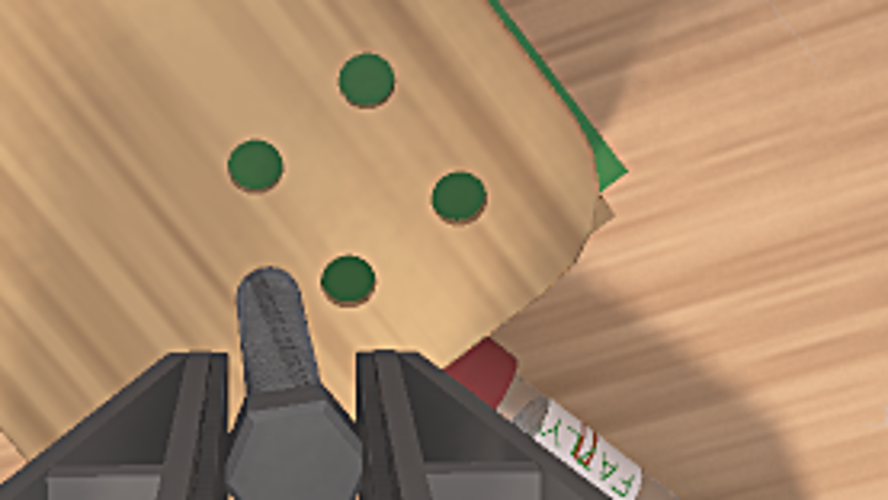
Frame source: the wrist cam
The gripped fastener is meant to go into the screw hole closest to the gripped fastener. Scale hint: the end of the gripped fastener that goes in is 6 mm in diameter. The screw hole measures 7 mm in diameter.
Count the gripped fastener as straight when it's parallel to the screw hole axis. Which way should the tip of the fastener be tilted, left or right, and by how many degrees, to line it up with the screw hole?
Right, 3 degrees
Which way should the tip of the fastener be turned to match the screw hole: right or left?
Right
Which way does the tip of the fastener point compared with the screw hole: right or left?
Left
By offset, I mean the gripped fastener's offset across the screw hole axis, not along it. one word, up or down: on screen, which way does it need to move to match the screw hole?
down
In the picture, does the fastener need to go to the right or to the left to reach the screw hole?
It needs to go to the left.
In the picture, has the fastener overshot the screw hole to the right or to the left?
It has overshot to the right.
